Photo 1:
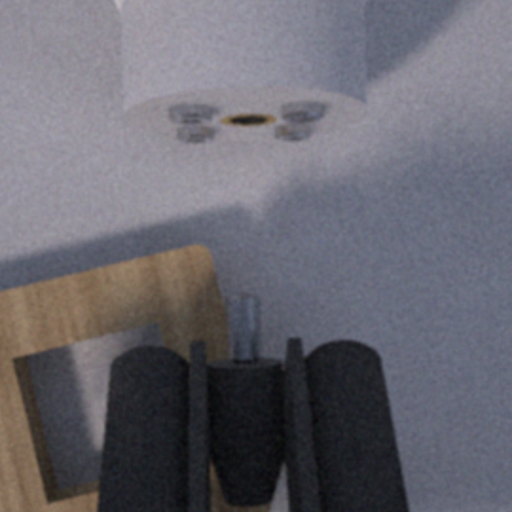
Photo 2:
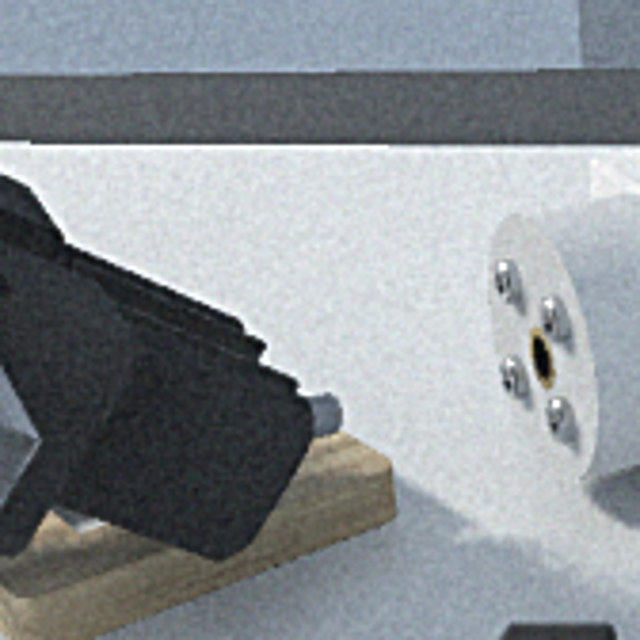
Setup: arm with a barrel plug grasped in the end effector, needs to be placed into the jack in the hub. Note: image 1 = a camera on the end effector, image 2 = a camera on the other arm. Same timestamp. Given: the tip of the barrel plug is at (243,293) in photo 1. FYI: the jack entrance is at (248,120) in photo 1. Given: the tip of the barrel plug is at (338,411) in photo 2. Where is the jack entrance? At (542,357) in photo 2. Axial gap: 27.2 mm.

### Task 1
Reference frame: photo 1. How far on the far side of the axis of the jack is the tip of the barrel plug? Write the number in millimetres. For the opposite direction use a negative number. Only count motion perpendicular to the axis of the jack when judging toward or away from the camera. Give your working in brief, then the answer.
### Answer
Photo 1: leading end at (243,293), jack at (248,120)
Photo 2: leading end at (338,411), jack at (542,357)
Let g be the gap along the axis, d the offset away from photo 1's camera, and s the offset to the right in photo 1
s ≈ -1.5 mm
In photo 1 it looks 26.8 mm out along the axis: 0.98 g + 0.22 d = 26.8
In photo 2 it looks 0.7 mm across the axis (down is positive): 0.92 d + 0.39 s = 0.7
Solving: g = 27.0 mm, d = 1.4 mm
Answer: 1.4
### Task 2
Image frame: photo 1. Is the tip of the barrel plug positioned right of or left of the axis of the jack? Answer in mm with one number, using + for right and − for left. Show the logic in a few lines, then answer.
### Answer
Leading end at (243,293), jack at (248,120)
Gap along the axis ≈ 27.2 mm
Pushed straight in, it lands at (238,122)
Its miss has a component of 9.7 px left
Scale that way ≈ 6.32 px/mm
Offset = 9.7 / 6.32 = 1.5 mm
Answer: -1.5
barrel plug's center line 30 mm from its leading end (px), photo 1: (248,482)
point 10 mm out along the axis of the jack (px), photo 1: (250,183)
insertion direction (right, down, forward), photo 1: [-0.03, -1.00, 0.01]
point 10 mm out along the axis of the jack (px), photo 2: (470,374)
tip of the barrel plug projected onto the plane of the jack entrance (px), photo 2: (538,363)
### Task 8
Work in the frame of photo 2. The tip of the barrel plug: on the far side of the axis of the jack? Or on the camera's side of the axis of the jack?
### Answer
far side
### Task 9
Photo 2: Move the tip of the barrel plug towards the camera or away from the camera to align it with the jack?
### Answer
towards
